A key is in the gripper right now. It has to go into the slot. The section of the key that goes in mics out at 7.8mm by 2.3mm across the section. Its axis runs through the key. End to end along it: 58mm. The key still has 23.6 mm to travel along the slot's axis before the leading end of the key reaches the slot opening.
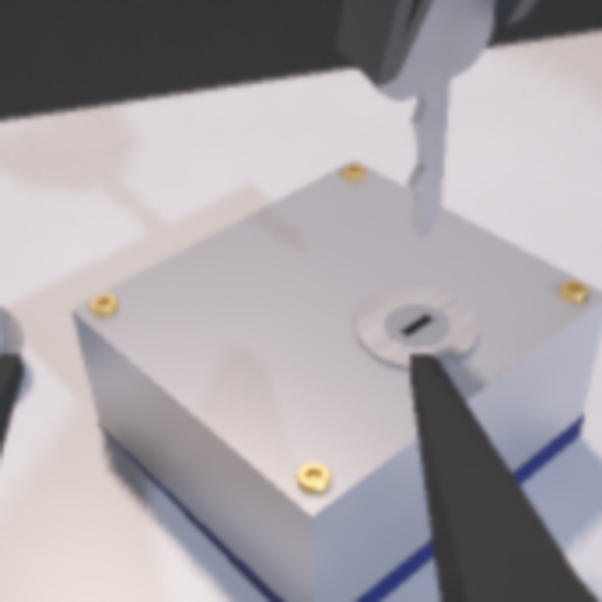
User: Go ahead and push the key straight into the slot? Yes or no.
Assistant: Yes. It's lined up and straight, so push it straight in.
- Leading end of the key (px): (421, 233)
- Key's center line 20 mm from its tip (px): (427, 141)
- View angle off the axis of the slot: 49°
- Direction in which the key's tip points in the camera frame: [0.05, 0.74, 0.67]
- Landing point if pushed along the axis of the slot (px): (416, 325)
